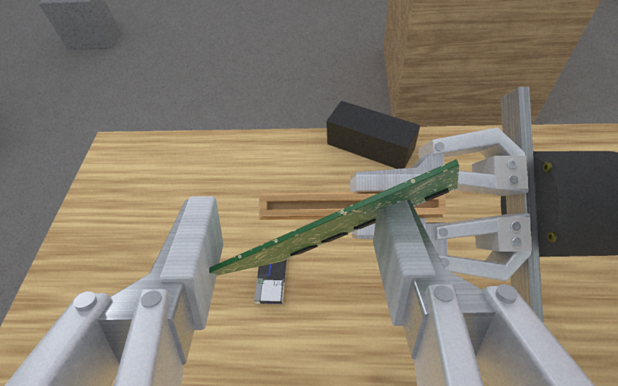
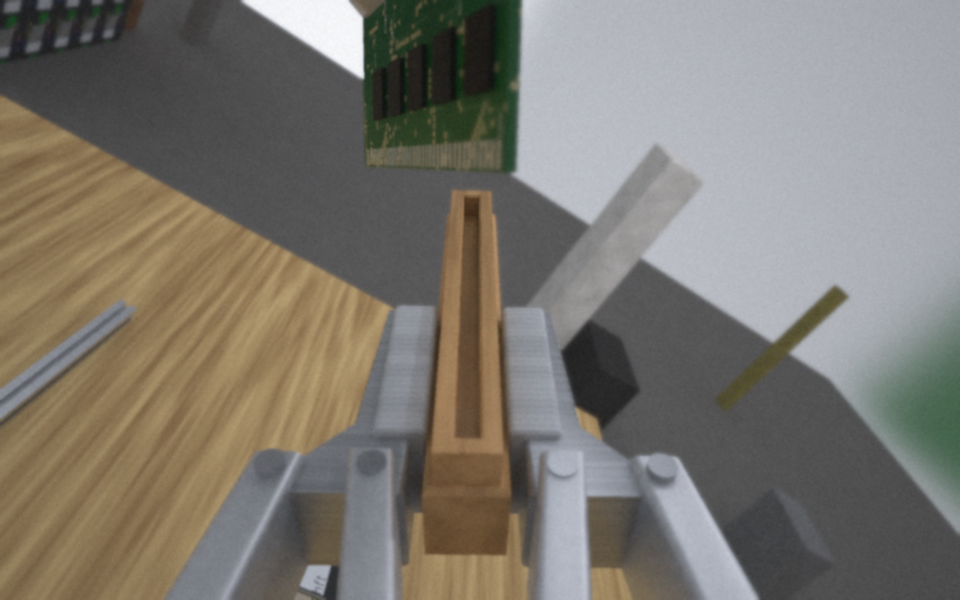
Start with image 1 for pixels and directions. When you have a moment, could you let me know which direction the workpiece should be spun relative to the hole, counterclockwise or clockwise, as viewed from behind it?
Clockwise
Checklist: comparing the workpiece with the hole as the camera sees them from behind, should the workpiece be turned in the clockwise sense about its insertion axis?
Yes
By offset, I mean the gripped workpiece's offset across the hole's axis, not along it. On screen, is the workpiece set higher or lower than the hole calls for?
lower
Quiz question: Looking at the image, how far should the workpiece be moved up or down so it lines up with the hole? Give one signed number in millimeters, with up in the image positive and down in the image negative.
+10.4 mm
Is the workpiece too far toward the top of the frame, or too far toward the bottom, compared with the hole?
Too far toward the bottom
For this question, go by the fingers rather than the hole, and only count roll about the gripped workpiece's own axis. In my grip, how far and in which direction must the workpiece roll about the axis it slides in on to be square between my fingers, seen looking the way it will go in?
21° clockwise
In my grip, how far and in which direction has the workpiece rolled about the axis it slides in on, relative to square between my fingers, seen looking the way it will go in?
21° counterclockwise
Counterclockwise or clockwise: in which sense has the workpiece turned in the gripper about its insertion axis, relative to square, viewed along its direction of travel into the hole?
Counterclockwise
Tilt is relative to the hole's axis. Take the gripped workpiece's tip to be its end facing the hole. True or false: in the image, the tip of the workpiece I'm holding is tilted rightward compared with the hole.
True
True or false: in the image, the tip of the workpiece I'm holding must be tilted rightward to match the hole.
False
